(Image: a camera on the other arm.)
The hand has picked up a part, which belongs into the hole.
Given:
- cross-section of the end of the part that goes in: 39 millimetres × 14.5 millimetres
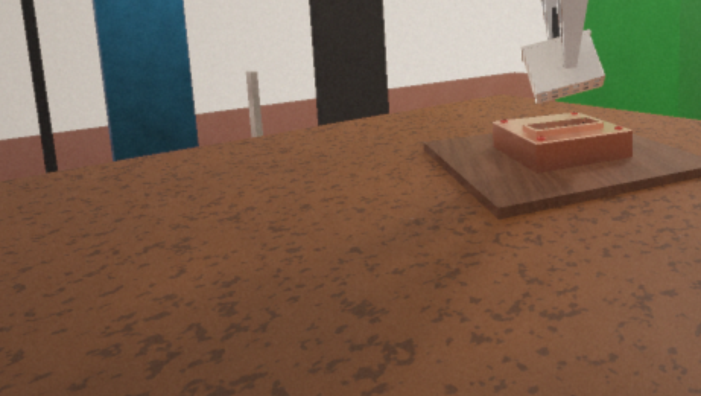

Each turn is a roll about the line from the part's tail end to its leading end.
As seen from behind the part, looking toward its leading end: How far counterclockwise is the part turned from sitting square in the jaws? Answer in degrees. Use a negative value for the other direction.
-4
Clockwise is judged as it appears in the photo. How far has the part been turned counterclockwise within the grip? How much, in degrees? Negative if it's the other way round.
4
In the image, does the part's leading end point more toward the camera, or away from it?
Toward
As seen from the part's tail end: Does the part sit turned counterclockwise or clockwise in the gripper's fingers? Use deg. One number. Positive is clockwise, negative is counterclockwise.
4
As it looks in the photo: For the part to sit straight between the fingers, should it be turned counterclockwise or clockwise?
Clockwise
